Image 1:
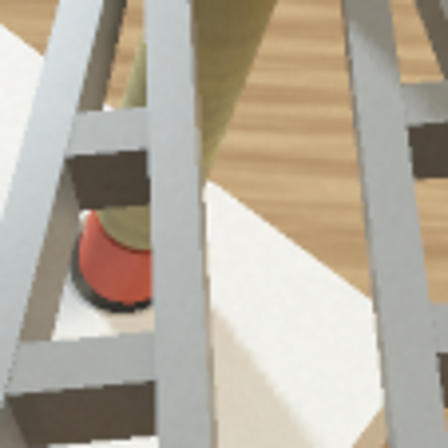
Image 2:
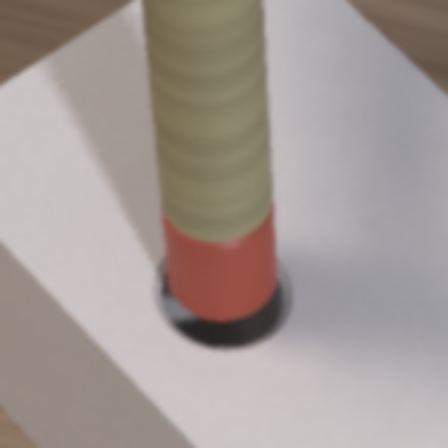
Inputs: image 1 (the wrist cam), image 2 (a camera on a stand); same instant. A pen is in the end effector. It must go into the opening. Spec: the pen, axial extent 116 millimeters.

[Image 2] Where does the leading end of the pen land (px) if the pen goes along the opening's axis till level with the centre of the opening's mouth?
(222, 285)
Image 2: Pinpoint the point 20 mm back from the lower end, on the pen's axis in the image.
(211, 129)
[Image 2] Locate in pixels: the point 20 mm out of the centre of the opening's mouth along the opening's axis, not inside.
(246, 144)
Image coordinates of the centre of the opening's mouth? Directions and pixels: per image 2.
(222, 291)
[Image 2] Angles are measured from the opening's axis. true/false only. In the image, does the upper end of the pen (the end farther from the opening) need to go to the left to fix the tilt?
false
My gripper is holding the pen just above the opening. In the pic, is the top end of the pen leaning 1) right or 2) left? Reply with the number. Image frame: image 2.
2
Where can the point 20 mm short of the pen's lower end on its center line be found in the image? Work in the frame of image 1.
(161, 155)
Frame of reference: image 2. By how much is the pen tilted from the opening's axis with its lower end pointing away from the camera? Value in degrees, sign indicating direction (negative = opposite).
-0.2
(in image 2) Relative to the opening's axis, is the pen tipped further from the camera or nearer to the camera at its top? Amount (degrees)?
Further, 0.2°
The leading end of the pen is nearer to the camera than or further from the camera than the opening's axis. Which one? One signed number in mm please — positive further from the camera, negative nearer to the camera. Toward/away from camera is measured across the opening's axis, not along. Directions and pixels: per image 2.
0
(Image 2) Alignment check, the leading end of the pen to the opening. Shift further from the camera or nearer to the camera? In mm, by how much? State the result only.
0 mm
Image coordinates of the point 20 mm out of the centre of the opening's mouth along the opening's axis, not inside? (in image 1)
(127, 152)
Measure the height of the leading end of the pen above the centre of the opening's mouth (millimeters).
1 mm
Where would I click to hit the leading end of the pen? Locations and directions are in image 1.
(125, 261)
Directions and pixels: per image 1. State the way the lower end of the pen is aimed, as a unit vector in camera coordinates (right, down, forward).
[-0.23, 0.62, 0.75]
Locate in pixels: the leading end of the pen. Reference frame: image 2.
(223, 281)
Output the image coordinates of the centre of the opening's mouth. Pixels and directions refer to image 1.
(123, 258)
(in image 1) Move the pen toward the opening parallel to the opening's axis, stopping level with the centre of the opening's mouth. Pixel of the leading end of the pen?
(124, 264)
